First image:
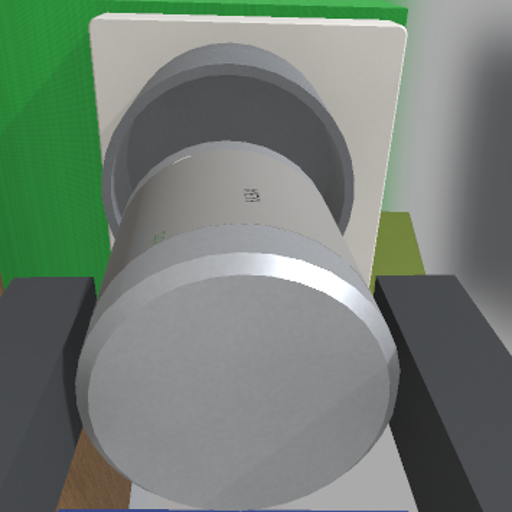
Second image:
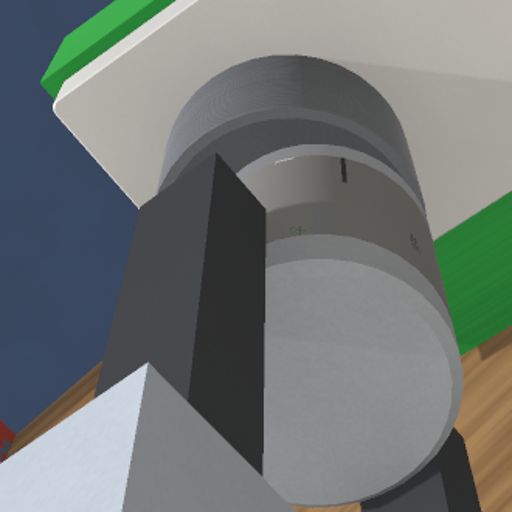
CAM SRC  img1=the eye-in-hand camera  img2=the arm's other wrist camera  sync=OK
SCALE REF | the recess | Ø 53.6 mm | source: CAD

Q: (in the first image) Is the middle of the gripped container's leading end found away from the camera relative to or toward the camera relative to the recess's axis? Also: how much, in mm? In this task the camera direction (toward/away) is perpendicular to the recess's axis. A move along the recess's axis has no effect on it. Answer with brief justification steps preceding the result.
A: The first image: leading end at (226, 243), recess at (228, 198)
The second image: leading end at (316, 248), recess at (290, 238)
Let g be the gap along the axis, d the offset away from the first image's camera, and s the offset to the right in the first image
s ≈ -0.2 mm
In the first image it looks 9.6 mm out along the axis: 0.34 g + 0.94 d = 9.6
In the second image it looks 2.1 mm out along the axis: 0.44 g - 0.5 d - 0.74 s = 2.1
Solving: g = 11.4 mm, d = 6.1 mm
=> 6.1 mm away
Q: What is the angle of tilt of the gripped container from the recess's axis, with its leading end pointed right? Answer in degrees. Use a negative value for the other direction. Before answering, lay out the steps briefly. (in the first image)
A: Leading end at (226, 243)
50 mm back along its center line: (238, 384)
If it were straight, that would be at (222, 384)
The difference has a component of 16.0 px right
At about 6.84 px/mm, that's 16.0 / 6.84 = 2.3 mm
Its back end leans asin(2.3 / 50) = 3° that way, so its leading end points left
=> -3
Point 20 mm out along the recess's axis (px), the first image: (227, 233)
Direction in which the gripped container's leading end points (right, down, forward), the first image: [-0.06, -0.51, 0.86]
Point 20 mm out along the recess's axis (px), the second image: (292, 284)
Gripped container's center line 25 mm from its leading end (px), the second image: (318, 306)
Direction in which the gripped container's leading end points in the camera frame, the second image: [-0.06, -0.40, 0.91]
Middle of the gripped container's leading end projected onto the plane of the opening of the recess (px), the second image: (315, 223)
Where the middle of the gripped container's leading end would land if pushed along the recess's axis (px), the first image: (226, 223)
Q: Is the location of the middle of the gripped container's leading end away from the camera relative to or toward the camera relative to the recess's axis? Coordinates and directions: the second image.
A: Toward
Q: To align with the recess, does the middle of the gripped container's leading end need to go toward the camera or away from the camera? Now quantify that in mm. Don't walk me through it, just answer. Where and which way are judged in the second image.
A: 3.1 mm away
